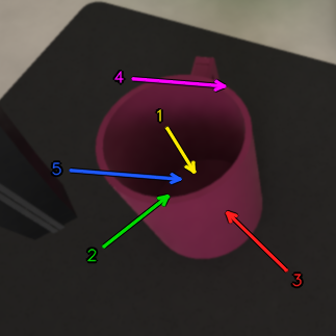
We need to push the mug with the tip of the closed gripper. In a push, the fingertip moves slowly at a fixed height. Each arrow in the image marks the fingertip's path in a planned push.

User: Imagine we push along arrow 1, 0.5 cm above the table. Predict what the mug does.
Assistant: It slides along with almost no turn.

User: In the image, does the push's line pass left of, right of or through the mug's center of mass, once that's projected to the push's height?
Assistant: Through it

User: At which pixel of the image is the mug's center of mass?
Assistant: (198, 172)

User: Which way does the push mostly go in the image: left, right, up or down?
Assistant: down
